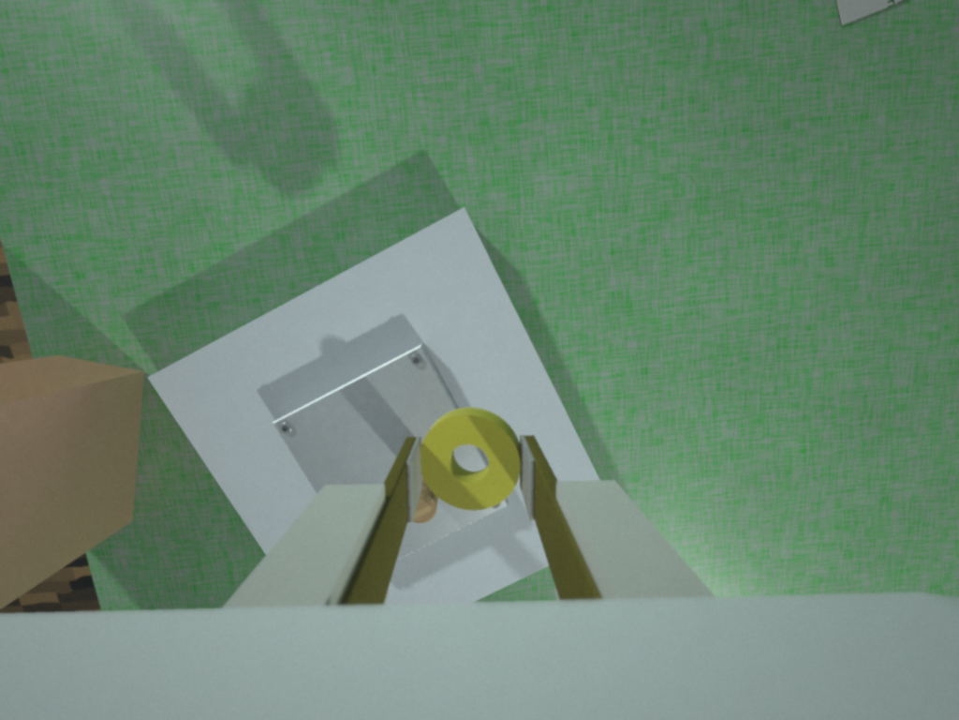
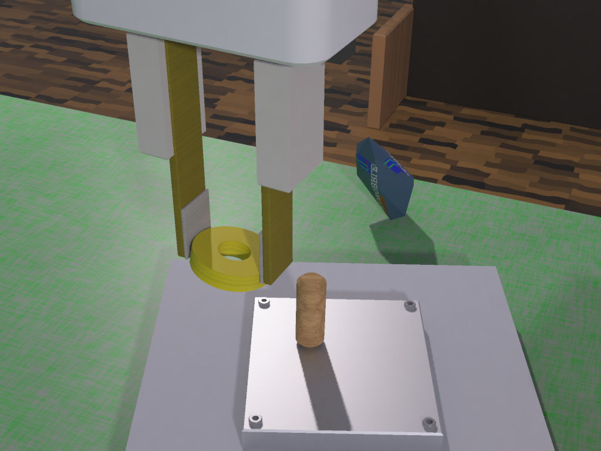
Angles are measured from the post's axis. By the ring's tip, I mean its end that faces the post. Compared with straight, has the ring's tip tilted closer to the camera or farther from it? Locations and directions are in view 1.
Closer to the camera.
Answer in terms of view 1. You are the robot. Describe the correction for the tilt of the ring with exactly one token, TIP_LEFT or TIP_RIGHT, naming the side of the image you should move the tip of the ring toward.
TIP_LEFT
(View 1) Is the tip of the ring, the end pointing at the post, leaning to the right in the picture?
Yes
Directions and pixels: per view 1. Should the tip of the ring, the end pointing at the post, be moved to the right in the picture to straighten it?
No
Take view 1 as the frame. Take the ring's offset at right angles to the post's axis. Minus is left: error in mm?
18 mm
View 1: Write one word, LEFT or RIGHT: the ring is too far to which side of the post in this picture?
RIGHT
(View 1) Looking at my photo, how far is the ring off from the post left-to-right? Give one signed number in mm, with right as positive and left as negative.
+18 mm
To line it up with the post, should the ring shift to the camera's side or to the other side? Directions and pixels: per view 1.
the other side
